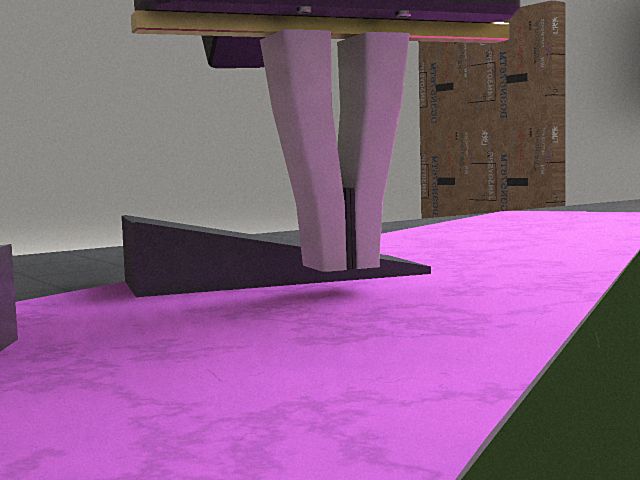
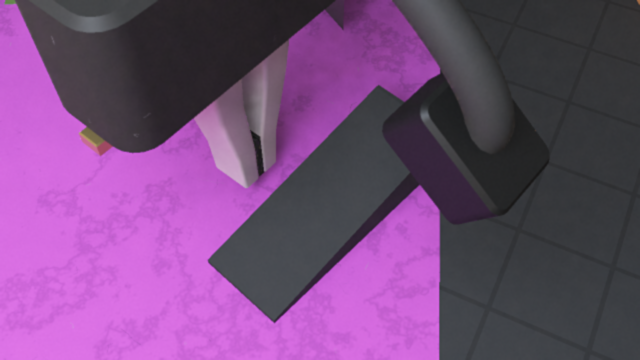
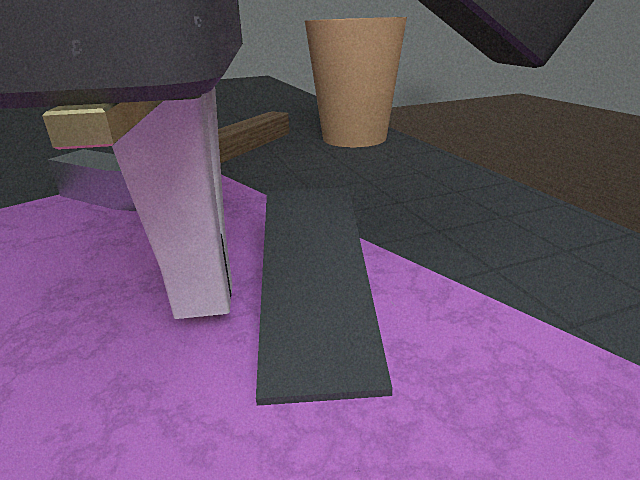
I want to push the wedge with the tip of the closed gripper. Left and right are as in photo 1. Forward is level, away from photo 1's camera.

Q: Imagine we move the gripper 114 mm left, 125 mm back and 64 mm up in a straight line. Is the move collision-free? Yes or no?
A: Yes
